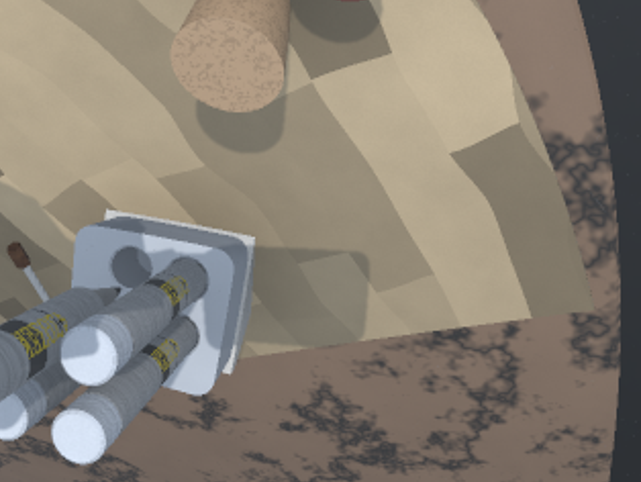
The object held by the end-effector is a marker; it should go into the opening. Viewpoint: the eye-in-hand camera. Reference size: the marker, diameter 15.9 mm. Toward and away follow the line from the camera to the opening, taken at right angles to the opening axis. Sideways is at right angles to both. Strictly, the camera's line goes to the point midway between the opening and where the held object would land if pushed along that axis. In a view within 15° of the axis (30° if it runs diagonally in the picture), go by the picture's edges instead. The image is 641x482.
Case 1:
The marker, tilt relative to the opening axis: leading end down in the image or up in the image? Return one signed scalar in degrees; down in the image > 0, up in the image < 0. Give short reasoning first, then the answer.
Leading end at x=119, y=289
50 mm back along its center line: x=61, y=324
If it were straight, that would be at x=62, y=324
The difference has a component of 0.1 px up in the image
At about 3.48 px/mm, that's 0.1 / 3.48 = 0.0 mm
Its back end leans asin(0.0 / 50) = 0° that way
Answer: 0
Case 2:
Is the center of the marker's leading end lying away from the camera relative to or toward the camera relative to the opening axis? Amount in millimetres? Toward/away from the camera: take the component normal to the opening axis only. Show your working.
Leading end at x=119, y=289, opening at x=130, y=268
Gap along the axis ≈ 32.2 mm
Pushed straight in, it lands at x=146, y=273
Its miss has a component of 10.7 px toward the camera
Scale that way ≈ 2.31 px/mm
Offset = 10.7 / 2.31 = 4.6 mm
Answer: 4.6 mm toward
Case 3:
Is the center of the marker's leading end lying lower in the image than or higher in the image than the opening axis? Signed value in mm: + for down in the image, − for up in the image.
4.7
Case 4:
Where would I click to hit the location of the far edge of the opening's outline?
x=114, y=277
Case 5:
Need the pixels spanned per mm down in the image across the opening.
2.5
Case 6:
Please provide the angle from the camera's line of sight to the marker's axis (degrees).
23
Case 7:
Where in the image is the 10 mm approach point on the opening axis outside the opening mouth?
x=122, y=272
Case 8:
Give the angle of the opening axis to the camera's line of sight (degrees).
21
